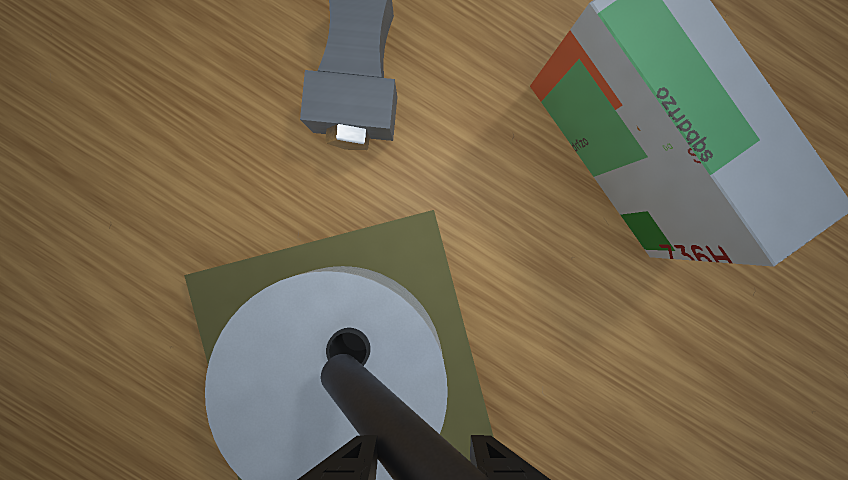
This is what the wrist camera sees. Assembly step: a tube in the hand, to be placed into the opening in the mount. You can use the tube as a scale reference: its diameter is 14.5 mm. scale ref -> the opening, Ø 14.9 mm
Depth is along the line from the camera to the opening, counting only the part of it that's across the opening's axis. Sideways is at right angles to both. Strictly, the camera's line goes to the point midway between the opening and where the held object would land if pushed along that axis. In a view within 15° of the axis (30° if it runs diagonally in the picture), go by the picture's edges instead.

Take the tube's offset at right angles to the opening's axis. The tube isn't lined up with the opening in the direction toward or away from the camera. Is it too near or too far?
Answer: Too far

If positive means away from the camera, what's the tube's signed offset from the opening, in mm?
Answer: +4 mm

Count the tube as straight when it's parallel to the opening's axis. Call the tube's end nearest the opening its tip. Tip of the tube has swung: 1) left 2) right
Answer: 1

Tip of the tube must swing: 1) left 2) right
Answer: 2
